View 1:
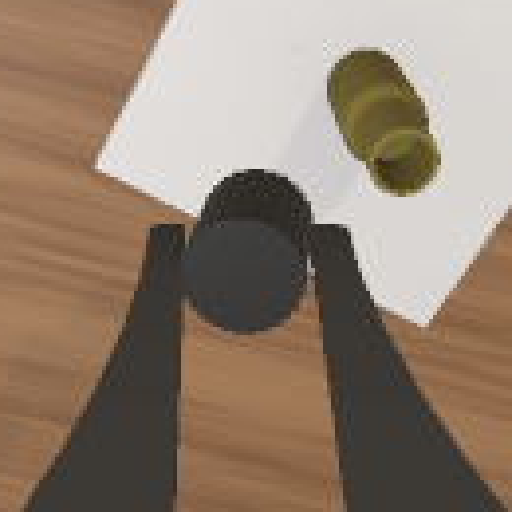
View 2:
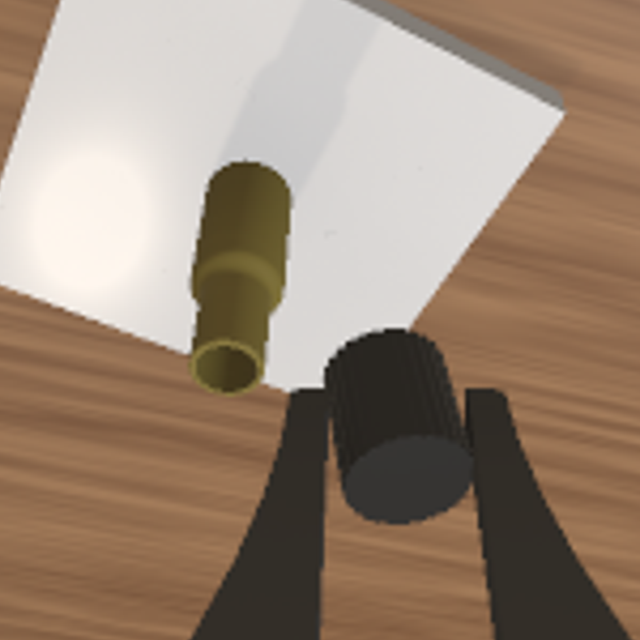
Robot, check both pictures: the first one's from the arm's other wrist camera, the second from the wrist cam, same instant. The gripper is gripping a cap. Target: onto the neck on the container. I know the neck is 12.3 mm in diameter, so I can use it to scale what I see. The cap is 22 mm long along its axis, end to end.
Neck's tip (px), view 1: x=404, y=162
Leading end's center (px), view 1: x=257, y=222
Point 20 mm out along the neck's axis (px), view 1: x=427, y=206
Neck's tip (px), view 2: x=226, y=369
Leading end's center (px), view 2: x=384, y=374
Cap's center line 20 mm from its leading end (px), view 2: x=407, y=473
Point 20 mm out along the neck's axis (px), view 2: x=214, y=460
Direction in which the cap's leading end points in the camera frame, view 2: [-0.14, -0.72, 0.68]
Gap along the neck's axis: 8.9 mm
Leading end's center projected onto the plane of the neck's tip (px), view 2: x=383, y=336
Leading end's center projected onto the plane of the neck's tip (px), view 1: x=255, y=202
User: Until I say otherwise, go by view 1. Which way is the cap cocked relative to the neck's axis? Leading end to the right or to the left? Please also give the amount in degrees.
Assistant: Right, 8°
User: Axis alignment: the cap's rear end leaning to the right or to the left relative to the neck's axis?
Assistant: Left
